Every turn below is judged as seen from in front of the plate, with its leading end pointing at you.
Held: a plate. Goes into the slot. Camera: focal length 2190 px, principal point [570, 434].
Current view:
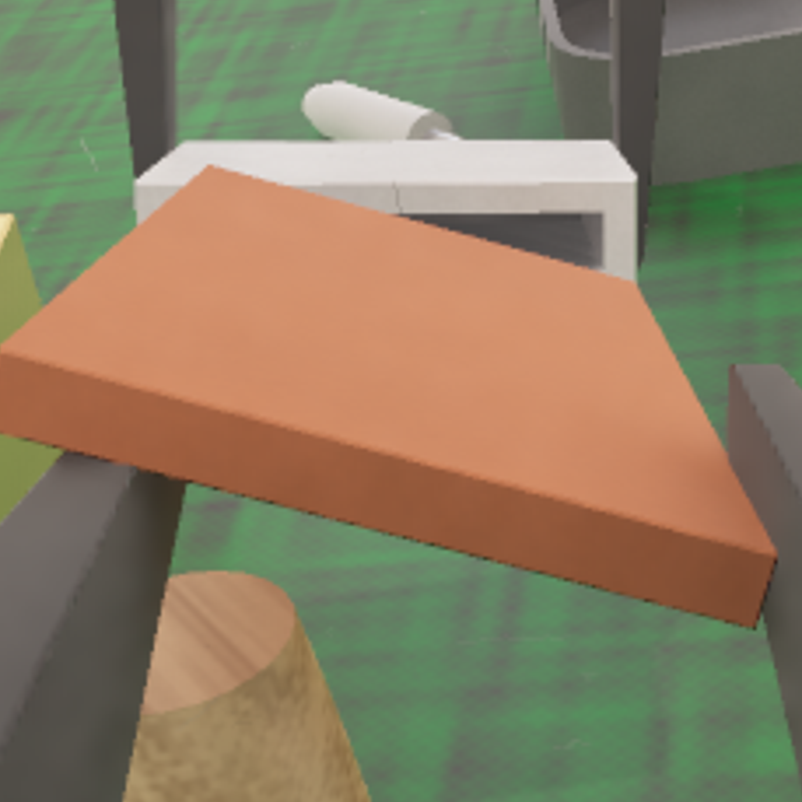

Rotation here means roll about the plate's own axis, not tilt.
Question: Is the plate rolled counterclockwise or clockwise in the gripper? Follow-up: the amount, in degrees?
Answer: Counterclockwise, 16.1°
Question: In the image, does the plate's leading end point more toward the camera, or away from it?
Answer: Away
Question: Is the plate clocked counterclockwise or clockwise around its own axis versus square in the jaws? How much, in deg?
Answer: Counterclockwise, 16.1°
